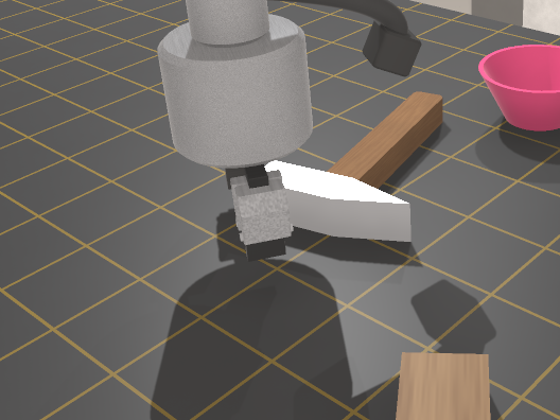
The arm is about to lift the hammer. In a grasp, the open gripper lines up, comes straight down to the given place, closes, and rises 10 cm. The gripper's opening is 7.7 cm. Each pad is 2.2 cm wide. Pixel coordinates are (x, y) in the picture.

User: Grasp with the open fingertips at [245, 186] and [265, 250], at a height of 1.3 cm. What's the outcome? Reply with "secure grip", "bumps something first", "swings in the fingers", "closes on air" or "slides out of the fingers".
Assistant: slides out of the fingers
